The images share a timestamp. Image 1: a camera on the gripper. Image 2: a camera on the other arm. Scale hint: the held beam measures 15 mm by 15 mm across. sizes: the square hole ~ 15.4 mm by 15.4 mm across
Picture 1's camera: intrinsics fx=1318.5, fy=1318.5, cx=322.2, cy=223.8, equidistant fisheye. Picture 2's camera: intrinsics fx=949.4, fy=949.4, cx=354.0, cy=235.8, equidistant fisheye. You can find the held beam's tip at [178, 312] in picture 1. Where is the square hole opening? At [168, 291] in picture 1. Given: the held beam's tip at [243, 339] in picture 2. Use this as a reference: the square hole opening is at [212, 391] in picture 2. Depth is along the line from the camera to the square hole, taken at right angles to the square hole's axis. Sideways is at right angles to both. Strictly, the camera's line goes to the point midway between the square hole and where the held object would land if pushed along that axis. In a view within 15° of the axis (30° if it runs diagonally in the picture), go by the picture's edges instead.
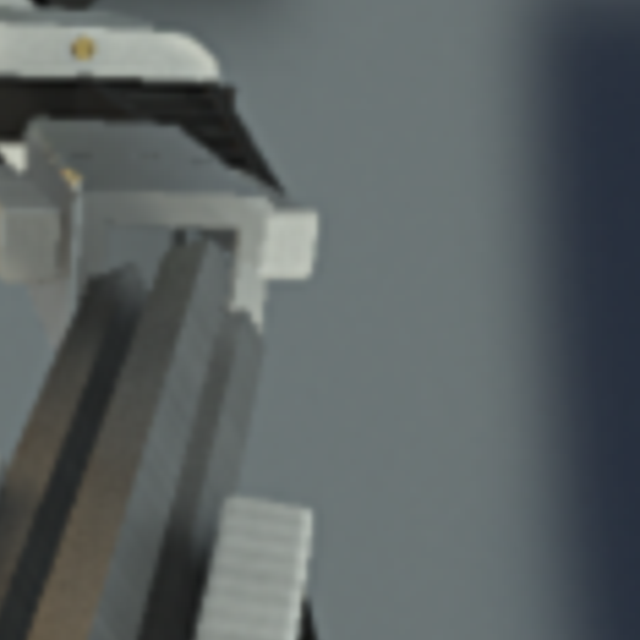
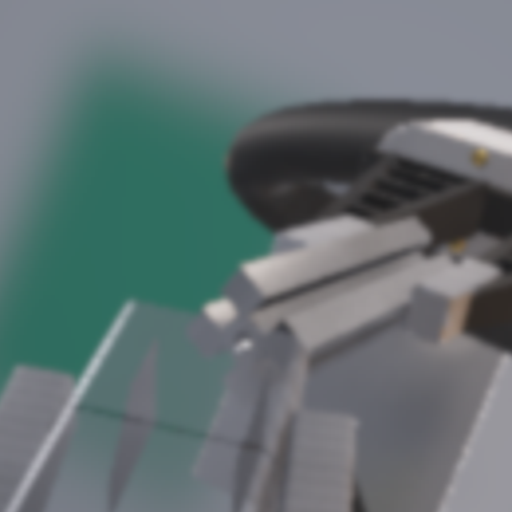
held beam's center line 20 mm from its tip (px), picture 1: [144, 418]
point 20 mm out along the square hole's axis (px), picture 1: [210, 347]
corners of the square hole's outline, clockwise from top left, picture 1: [110, 227], [236, 231], [224, 352], [101, 351]
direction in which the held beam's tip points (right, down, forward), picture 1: [0.08, -0.48, 0.88]
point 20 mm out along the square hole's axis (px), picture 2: [246, 309]
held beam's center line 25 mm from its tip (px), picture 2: [325, 305]
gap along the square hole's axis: 11.1 mm
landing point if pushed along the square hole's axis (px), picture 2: [223, 387]
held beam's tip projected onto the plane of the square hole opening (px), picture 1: [156, 283]

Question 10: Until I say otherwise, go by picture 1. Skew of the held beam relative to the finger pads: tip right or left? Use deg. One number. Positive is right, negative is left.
0

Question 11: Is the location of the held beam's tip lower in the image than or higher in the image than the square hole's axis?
higher

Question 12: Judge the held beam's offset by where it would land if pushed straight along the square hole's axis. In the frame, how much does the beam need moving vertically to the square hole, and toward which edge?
1.2 mm, toward the bottom edge

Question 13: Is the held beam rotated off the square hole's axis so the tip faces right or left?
right

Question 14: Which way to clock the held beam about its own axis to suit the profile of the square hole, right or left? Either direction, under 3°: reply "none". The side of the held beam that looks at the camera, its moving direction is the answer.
right

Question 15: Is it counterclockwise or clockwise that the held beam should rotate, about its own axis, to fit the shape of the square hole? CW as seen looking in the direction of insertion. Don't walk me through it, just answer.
clockwise

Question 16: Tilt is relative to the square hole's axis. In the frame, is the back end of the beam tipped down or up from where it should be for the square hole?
down

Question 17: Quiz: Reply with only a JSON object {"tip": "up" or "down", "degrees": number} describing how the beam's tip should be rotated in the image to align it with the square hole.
{"tip": "down", "degrees": 13}

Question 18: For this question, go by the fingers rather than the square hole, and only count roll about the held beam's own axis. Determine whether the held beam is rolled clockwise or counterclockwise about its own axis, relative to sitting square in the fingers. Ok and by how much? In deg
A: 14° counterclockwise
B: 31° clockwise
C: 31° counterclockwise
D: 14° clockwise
C

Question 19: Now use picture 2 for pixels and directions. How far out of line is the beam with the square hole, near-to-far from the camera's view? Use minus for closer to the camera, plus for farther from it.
-1.4 mm

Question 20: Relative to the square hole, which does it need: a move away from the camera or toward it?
away
